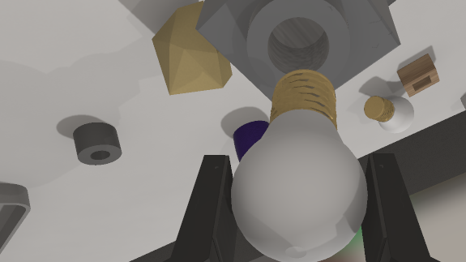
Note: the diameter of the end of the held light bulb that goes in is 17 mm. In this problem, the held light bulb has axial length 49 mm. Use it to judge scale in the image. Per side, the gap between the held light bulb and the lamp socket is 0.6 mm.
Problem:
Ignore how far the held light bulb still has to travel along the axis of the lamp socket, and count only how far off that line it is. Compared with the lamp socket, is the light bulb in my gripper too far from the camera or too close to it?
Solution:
It's too far from the camera.

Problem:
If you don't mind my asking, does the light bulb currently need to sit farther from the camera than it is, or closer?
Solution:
closer

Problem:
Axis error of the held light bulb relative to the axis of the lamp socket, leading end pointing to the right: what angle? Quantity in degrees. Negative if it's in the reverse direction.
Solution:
+2.6

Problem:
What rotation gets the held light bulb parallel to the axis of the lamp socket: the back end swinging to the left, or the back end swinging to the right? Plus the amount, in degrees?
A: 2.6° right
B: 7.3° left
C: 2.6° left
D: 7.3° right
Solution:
A

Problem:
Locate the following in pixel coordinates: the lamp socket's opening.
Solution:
(298, 48)

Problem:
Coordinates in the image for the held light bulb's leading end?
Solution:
(304, 95)

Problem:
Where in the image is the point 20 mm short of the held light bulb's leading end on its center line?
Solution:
(301, 147)

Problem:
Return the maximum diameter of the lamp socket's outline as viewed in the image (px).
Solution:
62

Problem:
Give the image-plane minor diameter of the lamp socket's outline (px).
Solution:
59

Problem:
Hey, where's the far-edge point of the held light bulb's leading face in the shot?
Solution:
(304, 119)

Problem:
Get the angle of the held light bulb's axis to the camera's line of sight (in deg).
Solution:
35.2

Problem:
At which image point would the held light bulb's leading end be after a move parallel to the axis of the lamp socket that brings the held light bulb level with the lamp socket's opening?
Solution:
(303, 56)

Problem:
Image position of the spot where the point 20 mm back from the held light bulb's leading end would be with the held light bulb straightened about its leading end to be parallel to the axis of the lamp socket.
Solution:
(305, 146)

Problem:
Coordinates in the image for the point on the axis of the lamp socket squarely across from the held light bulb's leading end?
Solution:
(298, 87)
